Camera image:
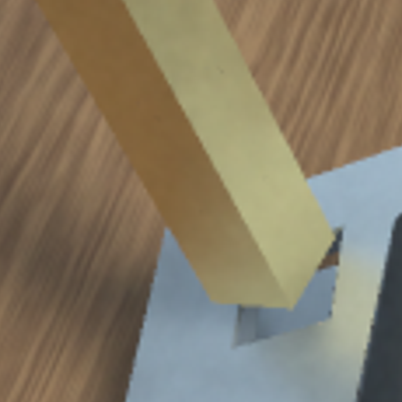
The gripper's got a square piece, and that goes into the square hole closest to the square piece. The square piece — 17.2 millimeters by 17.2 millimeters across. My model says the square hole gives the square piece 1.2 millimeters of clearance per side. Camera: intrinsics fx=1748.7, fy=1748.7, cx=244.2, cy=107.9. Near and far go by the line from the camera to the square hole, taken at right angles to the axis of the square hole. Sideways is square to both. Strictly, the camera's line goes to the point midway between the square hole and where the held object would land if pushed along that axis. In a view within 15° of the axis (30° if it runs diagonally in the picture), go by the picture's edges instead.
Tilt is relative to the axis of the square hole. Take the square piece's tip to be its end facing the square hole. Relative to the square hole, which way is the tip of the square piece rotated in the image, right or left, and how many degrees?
Left, 12 degrees
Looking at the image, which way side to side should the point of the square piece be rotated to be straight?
Right
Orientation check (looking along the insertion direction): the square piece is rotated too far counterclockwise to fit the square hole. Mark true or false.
False
